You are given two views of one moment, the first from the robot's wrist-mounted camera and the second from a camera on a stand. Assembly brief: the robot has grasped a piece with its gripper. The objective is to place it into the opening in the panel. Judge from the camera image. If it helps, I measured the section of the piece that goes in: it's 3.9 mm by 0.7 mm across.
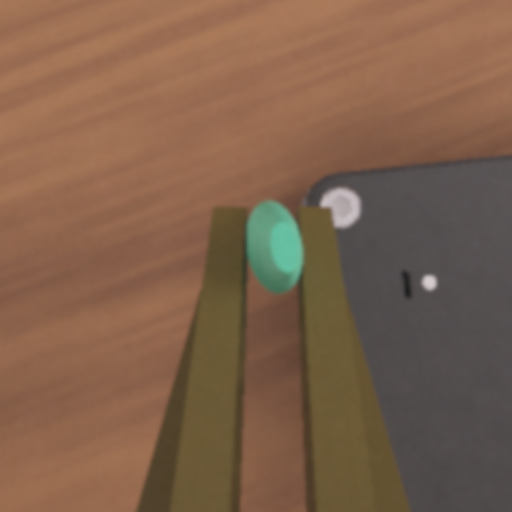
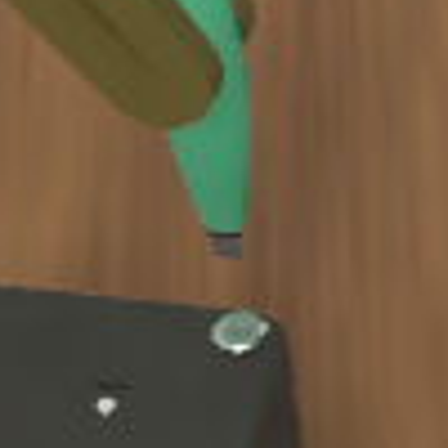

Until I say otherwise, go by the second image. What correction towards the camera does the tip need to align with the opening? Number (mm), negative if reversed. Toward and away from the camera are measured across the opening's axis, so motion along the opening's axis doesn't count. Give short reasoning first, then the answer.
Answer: Tip at (229, 256), opening at (114, 384)
Gap along the axis ≈ 0.2 mm
Pushed straight in, it lands at (229, 257)
Its miss has a component of 104.3 px away from the camera
Scale that way ≈ 6.07 px/mm
Offset = 104.3 / 6.07 = 17.2 mm
Answer: 17.2

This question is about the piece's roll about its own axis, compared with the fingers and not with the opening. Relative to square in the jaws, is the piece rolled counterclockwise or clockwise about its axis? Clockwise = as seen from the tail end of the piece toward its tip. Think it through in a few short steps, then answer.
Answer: Across its tip, its midline runs from (213, 255) to (244, 257)
Square in the fingers, that would run from (214, 253) to (244, 259)
So it's rolled about 9° counterclockwise
Answer: counterclockwise

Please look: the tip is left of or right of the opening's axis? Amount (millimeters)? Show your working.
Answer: Tip at (229, 256), opening at (114, 384)
Gap along the axis ≈ 0.2 mm
Pushed straight in, it lands at (229, 257)
Its miss has a component of 134.7 px right
Scale that way ≈ 8.54 px/mm
Offset = 134.7 / 8.54 = 15.8 mm
Answer: right, 15.8 mm

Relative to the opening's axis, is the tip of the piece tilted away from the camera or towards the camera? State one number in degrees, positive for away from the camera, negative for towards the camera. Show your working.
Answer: Tip at (229, 256)
30 mm back along its center line: (200, 80)
If it were straight, that would be at (200, 73)
The difference has a component of 7.1 px towards the camera
At about 5.85 px/mm, that's 7.1 / 5.85 = 1.2 mm
Its tail end leans asin(1.2 / 30) = 2° that way, so its tip points away from the camera
Answer: 2
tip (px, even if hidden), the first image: (262, 246)
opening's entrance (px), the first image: (406, 284)
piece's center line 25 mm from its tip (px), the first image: (269, 246)
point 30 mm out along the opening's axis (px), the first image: (443, 298)
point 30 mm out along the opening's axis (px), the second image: (78, 201)
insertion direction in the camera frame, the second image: [0.03, 0.74, 0.67]
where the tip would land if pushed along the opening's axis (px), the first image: (262, 246)

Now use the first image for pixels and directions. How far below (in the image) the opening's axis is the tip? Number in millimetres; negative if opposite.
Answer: -5.8

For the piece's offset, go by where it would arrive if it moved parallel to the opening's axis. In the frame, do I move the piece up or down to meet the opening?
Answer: down

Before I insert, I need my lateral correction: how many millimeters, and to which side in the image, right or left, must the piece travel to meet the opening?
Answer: 22.6 mm, right

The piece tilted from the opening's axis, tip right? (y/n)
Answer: no

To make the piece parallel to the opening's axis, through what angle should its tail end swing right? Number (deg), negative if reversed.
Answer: -2
